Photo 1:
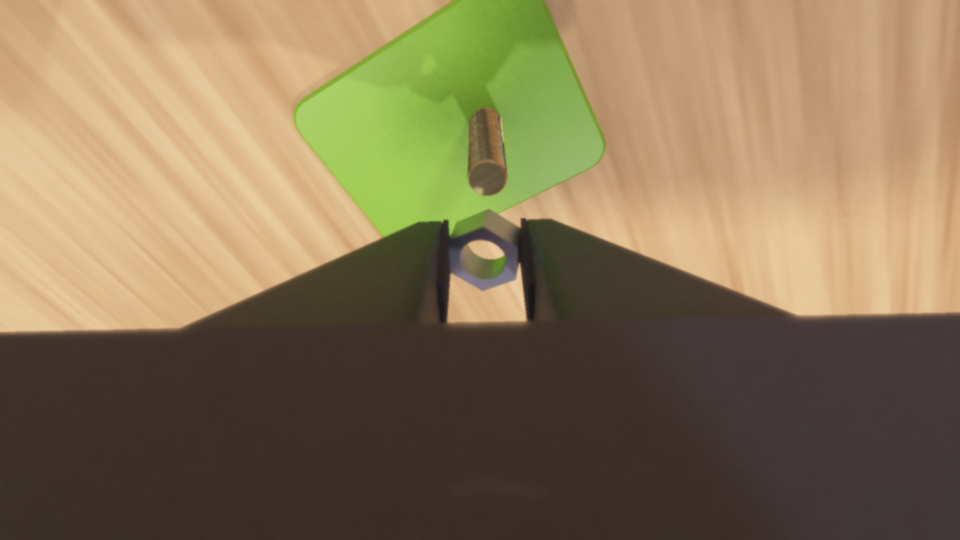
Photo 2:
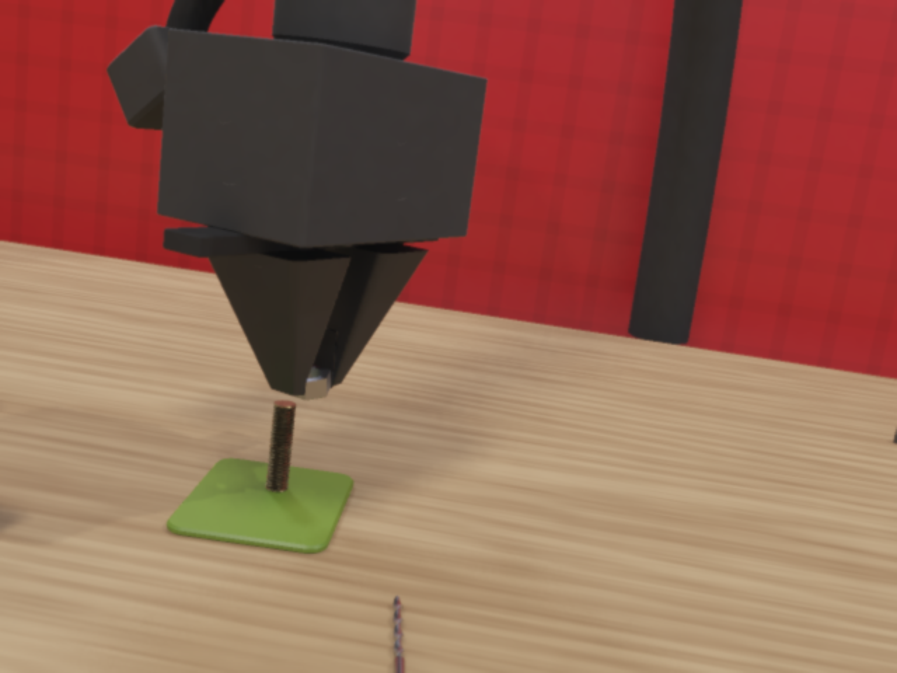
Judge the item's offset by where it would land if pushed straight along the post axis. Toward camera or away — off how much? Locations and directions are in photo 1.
10 mm away from the camera.
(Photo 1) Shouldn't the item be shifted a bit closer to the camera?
Yes
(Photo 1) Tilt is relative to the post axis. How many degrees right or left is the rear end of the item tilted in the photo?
10.5° left.
